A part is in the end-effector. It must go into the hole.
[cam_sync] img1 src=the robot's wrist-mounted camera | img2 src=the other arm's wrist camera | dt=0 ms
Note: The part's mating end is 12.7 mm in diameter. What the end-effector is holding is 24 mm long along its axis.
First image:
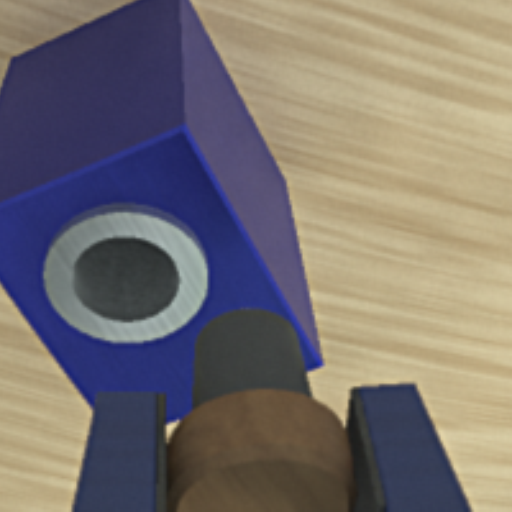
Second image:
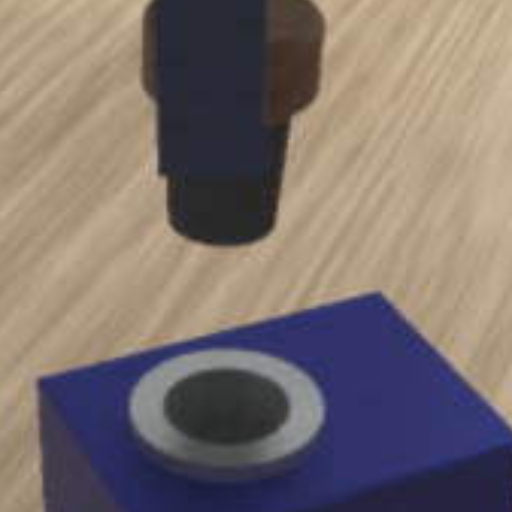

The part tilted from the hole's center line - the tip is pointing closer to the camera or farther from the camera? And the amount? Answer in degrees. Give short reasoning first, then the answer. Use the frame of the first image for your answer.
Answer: If it were straight, the part would be seen about 40° from end-on
It's seen about 42° from end-on
Its back end leans 42 - 40 = 2° farther from the camera, so its tip points closer to the camera
=> 2° closer

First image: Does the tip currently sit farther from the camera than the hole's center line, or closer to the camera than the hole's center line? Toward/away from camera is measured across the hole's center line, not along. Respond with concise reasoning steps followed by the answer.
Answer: The first image: tip at (246, 346), hole at (125, 280)
The second image: tip at (221, 218), hole at (226, 405)
Let g be the gap along the axis, d the offset away from the first image's camera, and s the offset to the right in the first image
s ≈ 13.6 mm
In the first image it looks 6.9 mm out along the axis: 0.59 g + 0.8 d - 0.07 s = 6.9
In the second image it looks 19.5 mm out along the axis: 0.8 g + 0.01 d + 0.6 s = 19.5
Solving: g = 14.2 mm, d = -0.6 mm
=> closer

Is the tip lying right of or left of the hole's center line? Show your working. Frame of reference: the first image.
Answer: Tip at (246, 346), hole at (125, 280)
Gap along the axis ≈ 14.2 mm
Pushed straight in, it lands at (238, 273)
Its miss has a component of 113.0 px right
Scale that way ≈ 8.28 px/mm
Offset = 113.0 / 8.28 = 13.6 mm
=> right
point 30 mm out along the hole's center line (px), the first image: (116, 455)
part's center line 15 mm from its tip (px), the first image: (256, 445)
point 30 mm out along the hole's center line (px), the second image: (231, 148)
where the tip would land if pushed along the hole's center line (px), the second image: (220, 330)

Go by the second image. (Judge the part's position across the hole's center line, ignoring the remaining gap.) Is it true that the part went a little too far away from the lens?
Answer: Yes

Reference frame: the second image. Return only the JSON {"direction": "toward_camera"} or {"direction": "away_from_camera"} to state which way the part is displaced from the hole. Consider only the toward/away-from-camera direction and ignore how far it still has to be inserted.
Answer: {"direction": "away_from_camera"}
